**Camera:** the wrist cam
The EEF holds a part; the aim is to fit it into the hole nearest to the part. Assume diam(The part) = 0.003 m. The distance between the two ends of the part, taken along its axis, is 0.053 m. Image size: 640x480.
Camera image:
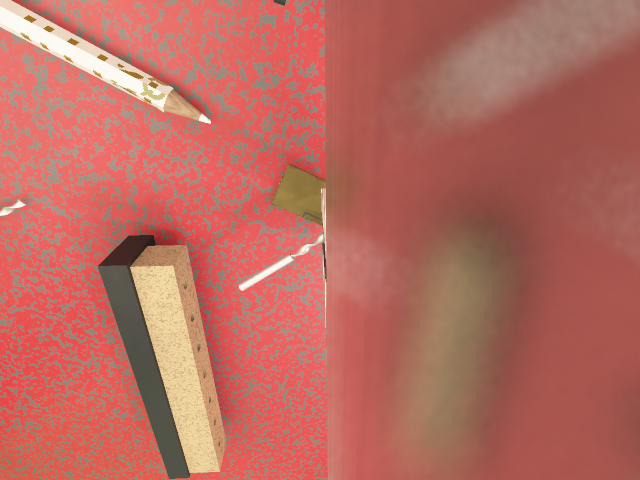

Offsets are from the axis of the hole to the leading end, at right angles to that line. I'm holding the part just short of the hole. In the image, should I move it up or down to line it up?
up
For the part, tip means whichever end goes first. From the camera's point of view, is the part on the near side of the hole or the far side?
The near side.
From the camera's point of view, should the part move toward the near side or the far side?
Toward the far side.
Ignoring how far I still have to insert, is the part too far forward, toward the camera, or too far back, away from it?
It's too far forward.
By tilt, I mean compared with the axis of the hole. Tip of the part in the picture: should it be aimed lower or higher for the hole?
higher
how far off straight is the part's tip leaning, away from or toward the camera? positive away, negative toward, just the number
+17.1°
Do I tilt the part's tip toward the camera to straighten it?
Yes.
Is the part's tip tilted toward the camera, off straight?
No.
